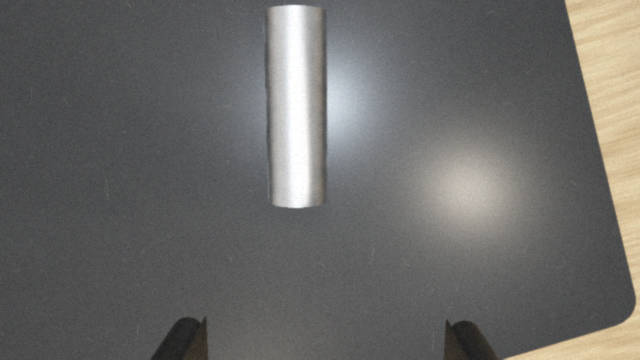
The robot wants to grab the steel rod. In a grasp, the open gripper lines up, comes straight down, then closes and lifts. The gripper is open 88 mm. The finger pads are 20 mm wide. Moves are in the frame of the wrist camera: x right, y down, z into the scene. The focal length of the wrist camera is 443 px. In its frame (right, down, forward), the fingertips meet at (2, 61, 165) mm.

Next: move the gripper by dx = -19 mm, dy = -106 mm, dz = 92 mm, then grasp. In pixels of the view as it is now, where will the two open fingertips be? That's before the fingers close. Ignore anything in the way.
(214, 101) and (366, 101)

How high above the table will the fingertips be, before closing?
13 mm

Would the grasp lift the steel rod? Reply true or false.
true

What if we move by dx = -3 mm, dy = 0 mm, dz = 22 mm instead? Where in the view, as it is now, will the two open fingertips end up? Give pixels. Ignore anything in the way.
(212, 322) and (421, 324)

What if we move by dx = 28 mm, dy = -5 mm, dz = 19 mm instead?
(285, 313) and (498, 315)

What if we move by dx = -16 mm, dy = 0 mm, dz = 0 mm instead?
(166, 341) and (402, 344)
